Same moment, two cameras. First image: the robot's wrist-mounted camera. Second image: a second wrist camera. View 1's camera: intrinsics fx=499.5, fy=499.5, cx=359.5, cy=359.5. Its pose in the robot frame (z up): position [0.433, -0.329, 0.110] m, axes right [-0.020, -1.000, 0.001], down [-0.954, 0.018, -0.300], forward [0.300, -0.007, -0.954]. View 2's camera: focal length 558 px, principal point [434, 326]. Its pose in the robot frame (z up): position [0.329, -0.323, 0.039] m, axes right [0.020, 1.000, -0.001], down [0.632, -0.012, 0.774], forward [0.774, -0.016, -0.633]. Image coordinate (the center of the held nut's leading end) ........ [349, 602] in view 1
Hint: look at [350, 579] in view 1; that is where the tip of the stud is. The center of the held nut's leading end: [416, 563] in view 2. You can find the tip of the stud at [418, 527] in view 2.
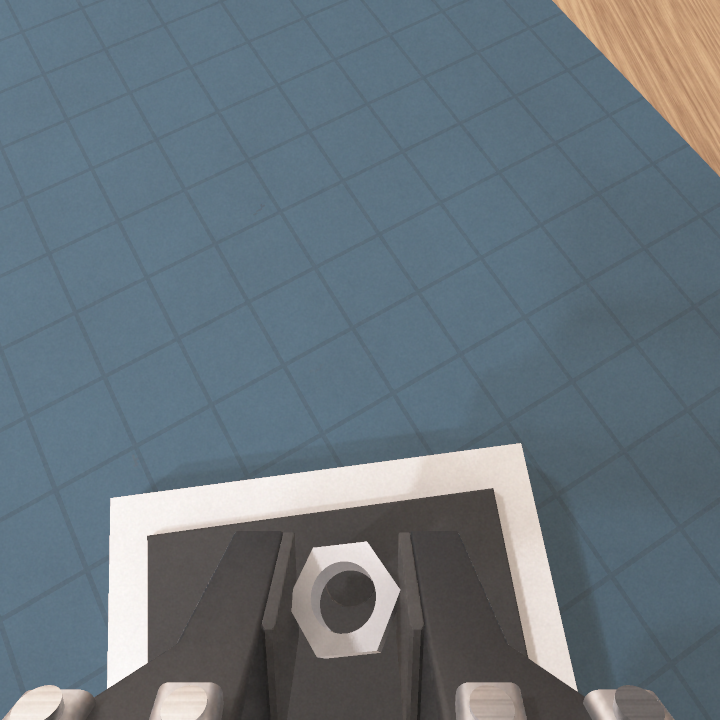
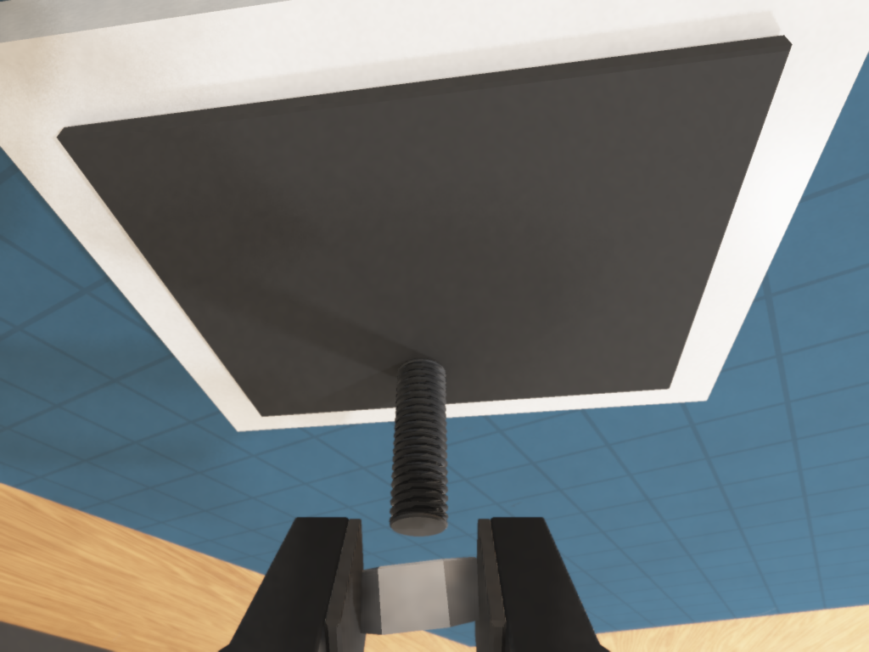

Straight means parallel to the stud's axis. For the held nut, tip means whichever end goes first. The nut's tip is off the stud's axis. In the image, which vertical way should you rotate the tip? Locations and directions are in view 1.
Up

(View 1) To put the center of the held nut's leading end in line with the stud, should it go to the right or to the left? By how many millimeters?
left, 0.1 mm

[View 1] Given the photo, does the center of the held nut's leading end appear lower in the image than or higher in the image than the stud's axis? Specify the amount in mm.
lower, 2.9 mm

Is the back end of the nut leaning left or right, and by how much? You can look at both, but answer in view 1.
Left, 6°
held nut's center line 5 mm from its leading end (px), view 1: [346, 599]
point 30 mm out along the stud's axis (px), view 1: [346, 607]
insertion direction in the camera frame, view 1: [0.00, 0.30, 0.95]
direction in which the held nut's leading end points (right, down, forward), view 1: [0.11, 0.53, 0.84]
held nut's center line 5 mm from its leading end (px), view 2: [420, 599]
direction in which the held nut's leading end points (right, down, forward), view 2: [-0.11, -0.91, 0.41]
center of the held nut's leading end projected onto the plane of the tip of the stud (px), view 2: [417, 520]
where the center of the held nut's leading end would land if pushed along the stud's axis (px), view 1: [350, 597]

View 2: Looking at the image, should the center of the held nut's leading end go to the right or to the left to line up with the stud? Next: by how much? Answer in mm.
right, 0.2 mm
